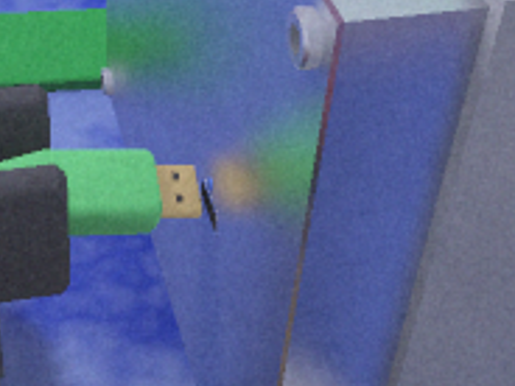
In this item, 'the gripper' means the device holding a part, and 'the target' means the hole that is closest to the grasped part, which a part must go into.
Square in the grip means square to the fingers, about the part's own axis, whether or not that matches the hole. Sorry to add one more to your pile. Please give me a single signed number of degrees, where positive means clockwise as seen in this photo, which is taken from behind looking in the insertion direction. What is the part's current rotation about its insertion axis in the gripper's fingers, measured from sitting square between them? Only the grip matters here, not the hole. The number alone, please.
21.1
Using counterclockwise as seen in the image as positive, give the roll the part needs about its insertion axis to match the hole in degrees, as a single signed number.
21.3
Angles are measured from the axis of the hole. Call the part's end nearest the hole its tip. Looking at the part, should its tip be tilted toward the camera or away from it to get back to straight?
toward
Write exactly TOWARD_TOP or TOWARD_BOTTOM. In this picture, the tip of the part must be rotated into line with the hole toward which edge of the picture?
TOWARD_TOP
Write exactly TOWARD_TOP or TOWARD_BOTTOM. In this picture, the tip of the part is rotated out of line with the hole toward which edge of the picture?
TOWARD_BOTTOM
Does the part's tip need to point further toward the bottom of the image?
No
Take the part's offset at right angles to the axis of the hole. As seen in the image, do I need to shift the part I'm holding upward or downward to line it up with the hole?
downward
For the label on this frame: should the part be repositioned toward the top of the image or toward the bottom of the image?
Bottom
